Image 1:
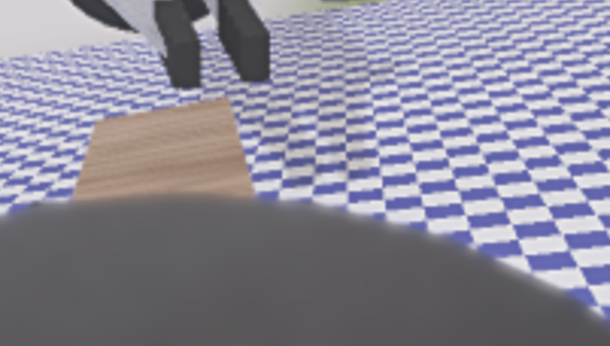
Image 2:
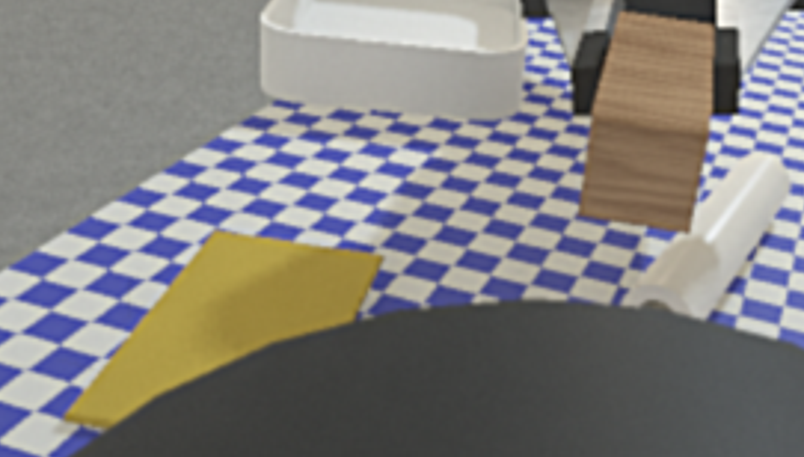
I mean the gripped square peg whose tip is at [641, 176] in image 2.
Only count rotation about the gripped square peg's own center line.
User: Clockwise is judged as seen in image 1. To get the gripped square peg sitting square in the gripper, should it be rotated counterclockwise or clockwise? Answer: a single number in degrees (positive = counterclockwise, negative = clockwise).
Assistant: -10

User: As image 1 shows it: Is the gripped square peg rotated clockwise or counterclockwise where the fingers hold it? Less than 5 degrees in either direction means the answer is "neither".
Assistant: Counterclockwise

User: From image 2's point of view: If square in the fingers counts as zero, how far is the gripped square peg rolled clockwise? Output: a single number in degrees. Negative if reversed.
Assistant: 10

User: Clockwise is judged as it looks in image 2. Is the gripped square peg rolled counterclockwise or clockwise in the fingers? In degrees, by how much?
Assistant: Clockwise, 10 degrees
